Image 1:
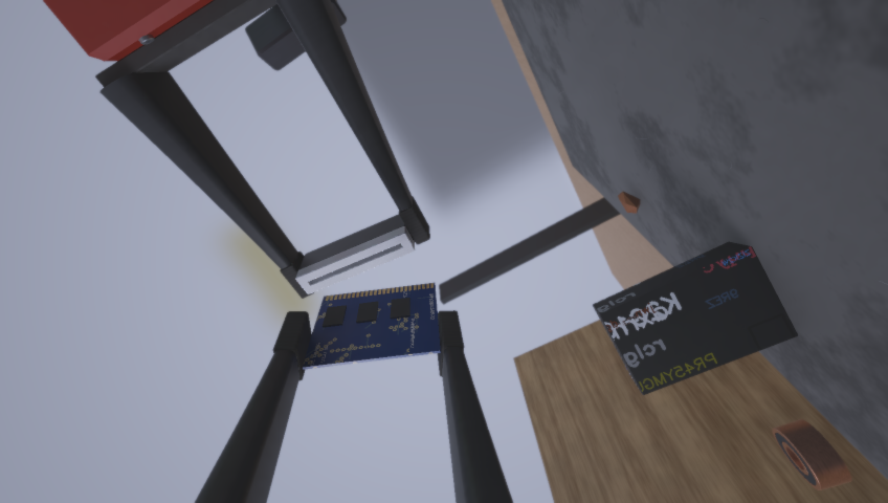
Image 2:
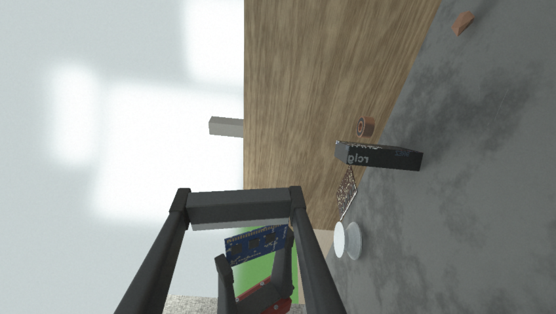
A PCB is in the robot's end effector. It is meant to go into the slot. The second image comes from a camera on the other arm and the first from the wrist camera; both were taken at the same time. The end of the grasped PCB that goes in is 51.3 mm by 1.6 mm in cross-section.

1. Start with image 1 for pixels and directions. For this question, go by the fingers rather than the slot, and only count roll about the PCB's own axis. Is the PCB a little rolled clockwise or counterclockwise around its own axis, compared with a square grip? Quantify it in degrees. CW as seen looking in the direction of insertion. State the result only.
10.1° counterclockwise
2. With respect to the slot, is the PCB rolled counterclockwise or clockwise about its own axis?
Clockwise
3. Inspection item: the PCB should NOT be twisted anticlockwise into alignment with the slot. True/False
False
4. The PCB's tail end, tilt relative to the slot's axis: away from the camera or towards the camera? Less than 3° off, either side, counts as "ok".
ok
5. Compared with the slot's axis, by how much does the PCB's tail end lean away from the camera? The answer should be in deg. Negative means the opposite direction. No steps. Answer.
0.9
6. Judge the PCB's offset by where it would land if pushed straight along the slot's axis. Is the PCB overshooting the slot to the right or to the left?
right
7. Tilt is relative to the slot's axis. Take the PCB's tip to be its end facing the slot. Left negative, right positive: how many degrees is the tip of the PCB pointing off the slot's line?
1.6°
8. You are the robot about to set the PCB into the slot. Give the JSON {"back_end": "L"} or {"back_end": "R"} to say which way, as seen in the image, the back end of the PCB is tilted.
{"back_end": "L"}
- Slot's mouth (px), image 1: [354, 264]
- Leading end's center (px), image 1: [379, 290]
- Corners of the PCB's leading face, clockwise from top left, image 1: [325, 295], [433, 282], [434, 285], [326, 298]
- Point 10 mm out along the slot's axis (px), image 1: [352, 276]
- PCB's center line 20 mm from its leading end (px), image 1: [376, 320]
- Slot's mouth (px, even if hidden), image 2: [241, 220]
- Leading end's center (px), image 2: [258, 228]
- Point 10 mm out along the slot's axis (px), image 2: [242, 228]
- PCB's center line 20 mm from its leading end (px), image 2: [257, 243]
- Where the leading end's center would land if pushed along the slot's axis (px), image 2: [258, 211]
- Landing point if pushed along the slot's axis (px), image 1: [381, 265]
